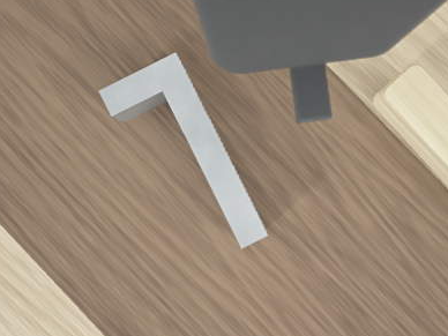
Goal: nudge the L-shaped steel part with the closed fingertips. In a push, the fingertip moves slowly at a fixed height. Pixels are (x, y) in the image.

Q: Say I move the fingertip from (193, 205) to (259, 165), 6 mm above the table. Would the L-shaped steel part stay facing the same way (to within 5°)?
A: No

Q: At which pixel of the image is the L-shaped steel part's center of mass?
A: (194, 138)

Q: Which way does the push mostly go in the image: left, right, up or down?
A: right
